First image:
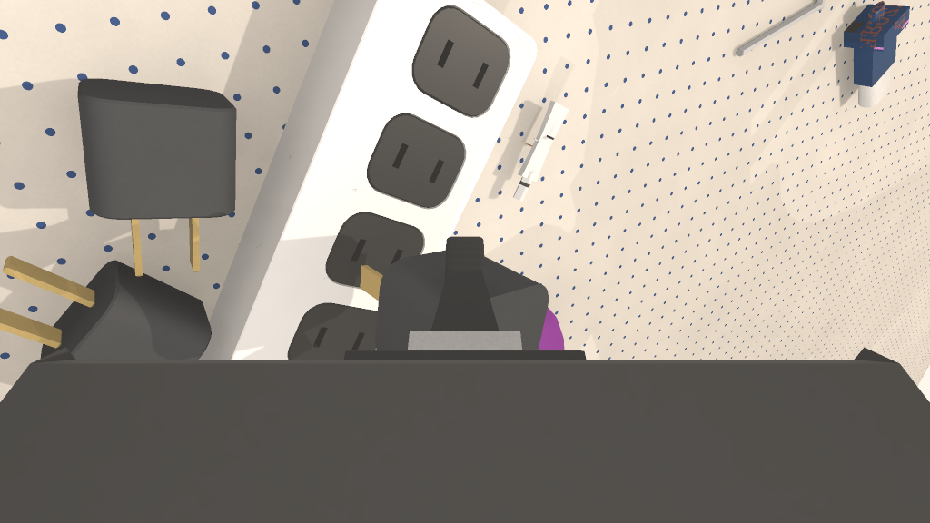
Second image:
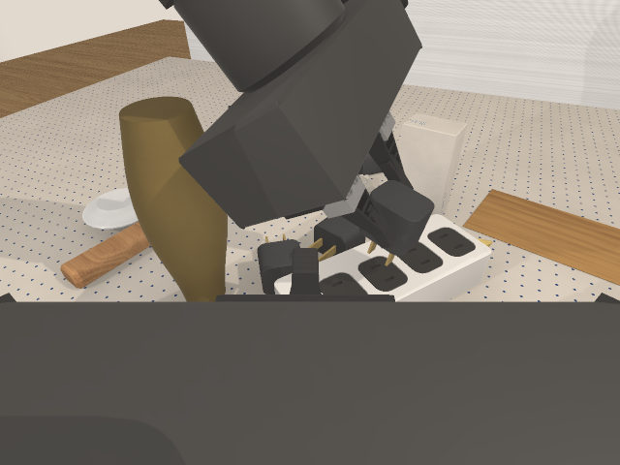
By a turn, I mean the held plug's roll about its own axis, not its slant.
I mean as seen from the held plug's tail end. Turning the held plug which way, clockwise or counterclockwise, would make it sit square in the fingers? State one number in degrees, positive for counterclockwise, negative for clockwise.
20
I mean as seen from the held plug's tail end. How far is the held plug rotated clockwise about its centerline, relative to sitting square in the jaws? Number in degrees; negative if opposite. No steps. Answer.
20
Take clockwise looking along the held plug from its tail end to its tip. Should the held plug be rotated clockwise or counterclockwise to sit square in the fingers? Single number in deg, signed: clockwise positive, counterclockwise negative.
-20
